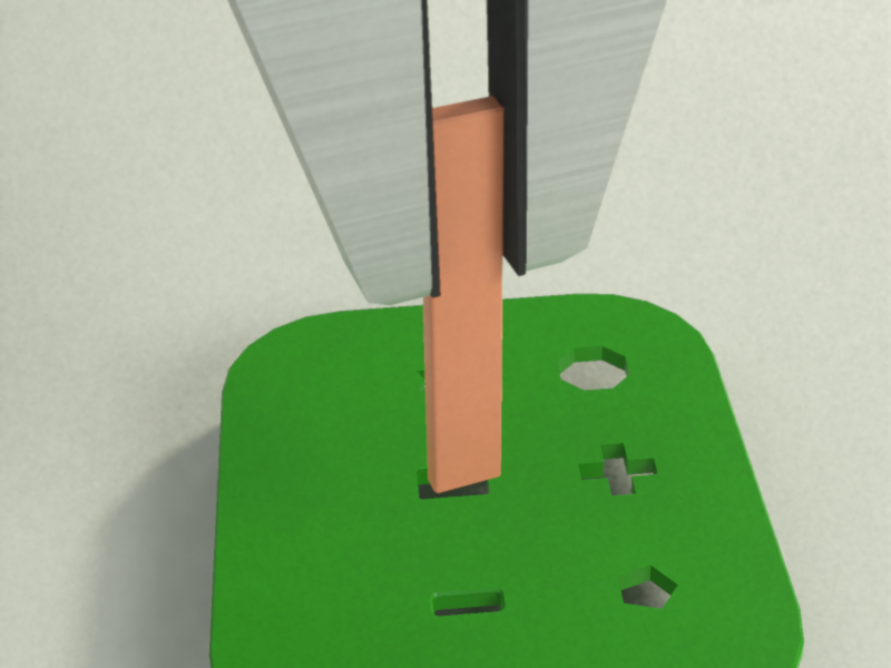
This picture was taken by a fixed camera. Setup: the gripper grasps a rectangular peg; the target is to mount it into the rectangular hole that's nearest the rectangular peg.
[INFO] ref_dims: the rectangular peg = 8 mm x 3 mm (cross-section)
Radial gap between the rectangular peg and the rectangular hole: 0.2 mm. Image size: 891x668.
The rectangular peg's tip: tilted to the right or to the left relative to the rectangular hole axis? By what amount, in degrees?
1° left

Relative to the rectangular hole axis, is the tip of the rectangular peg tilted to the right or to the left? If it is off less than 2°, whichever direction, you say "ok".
ok

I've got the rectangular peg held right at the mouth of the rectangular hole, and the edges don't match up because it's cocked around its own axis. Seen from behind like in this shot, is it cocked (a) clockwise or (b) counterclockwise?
b

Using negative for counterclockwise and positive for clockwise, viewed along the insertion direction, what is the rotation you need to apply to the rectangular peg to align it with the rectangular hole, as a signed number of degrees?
+16°

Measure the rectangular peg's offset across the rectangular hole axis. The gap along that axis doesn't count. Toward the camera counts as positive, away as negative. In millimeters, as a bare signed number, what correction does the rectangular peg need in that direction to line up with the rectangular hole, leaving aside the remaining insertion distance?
-3

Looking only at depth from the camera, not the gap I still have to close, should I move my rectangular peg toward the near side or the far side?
Toward the far side.

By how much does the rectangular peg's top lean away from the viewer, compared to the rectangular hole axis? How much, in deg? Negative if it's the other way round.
-1

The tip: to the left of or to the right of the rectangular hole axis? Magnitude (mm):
0 mm

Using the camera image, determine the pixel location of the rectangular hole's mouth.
(467, 601)

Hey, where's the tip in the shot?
(464, 478)

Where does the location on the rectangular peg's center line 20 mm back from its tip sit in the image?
(463, 338)

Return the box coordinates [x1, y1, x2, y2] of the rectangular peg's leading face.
[426, 461, 502, 495]

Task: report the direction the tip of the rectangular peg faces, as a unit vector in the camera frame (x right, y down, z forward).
[0.01, 0.79, 0.62]

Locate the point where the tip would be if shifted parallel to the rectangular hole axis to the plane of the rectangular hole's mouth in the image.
(469, 620)
